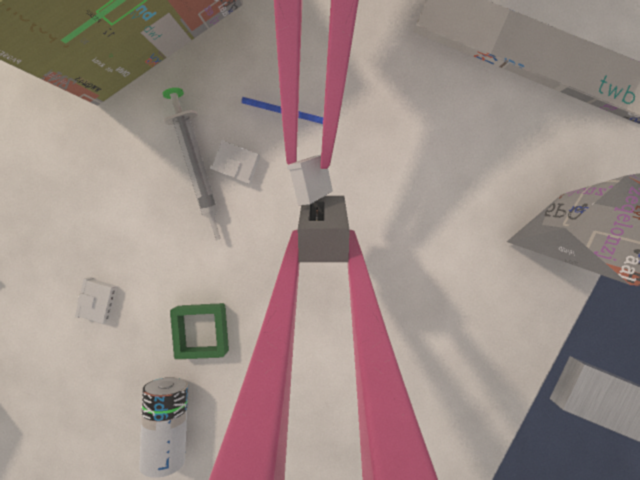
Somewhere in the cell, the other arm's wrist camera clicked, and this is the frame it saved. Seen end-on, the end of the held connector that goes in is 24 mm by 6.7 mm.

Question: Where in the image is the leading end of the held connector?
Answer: (316, 198)
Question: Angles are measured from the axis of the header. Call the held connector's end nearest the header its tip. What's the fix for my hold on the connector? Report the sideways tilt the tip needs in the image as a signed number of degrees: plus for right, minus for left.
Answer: -12°
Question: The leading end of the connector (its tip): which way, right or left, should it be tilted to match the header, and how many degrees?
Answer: Left, 12°
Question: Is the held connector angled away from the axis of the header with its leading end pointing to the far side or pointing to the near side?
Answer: Near side
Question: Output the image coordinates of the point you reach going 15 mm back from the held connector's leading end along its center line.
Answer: (309, 166)
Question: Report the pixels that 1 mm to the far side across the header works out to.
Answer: 0.8
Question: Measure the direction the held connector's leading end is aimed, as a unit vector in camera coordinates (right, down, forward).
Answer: [0.21, 0.93, 0.29]
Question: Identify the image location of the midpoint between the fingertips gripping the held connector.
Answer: (308, 166)
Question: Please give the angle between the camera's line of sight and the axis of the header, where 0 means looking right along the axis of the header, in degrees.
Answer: 69°
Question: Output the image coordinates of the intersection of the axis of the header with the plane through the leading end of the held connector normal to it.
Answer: (316, 204)
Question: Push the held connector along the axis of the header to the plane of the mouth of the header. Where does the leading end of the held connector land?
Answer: (316, 203)
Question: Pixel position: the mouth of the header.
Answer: (316, 210)
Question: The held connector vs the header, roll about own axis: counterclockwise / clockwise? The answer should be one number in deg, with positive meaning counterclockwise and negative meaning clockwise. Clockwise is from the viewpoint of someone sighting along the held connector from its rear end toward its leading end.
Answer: -26
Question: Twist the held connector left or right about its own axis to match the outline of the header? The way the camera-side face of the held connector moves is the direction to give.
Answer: Right
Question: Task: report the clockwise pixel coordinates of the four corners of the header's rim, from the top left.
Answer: (310, 201), (324, 201), (324, 220), (308, 220)
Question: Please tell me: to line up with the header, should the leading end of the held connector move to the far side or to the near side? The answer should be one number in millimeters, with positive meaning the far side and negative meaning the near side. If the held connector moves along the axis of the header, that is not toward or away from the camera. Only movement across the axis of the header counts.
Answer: -9.1
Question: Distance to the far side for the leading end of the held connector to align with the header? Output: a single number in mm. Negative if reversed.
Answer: -9.1
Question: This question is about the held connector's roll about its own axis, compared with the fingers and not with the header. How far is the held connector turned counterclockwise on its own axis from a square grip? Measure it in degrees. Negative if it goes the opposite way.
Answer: -28
